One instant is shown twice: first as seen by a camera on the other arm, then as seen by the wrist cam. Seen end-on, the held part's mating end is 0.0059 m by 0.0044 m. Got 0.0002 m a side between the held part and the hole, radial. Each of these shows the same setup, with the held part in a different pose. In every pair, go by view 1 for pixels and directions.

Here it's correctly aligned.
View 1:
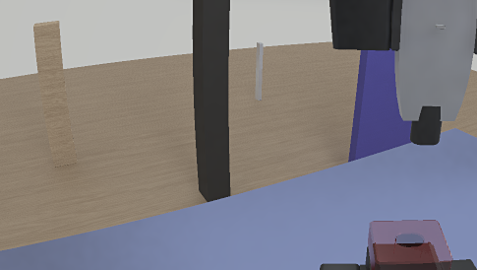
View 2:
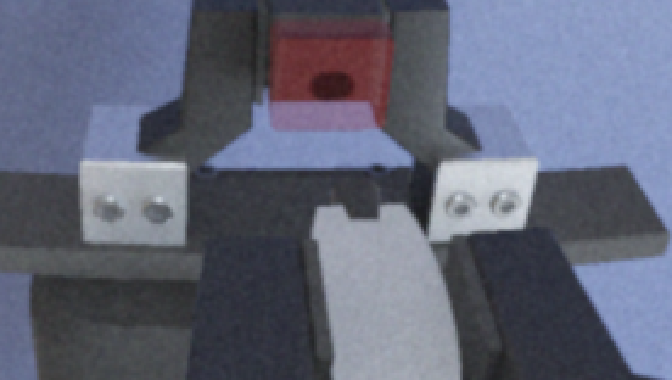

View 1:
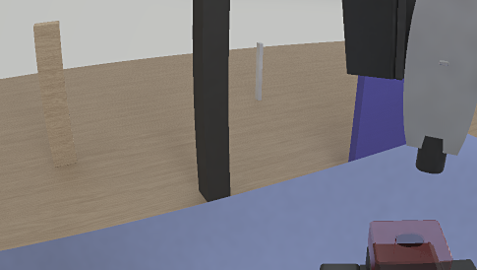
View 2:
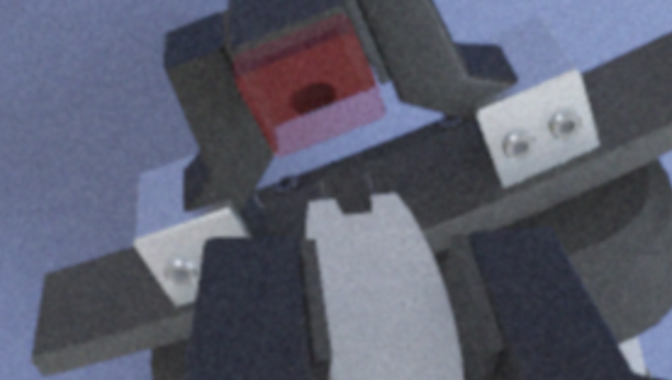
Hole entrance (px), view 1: (409, 239)
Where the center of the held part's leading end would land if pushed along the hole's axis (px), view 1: (417, 239)

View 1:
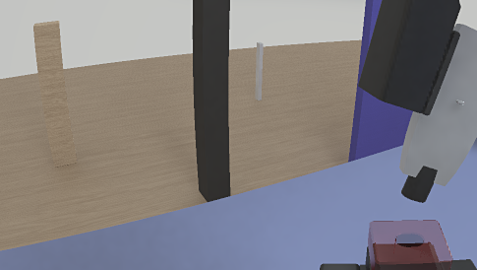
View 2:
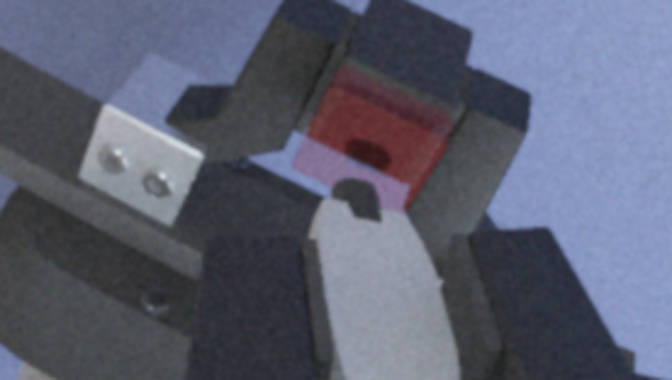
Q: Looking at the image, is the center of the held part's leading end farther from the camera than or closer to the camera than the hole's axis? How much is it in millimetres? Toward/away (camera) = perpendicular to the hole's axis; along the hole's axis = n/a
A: Farther, 2.0 mm
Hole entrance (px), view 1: (409, 239)
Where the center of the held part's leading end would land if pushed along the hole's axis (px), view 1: (407, 233)
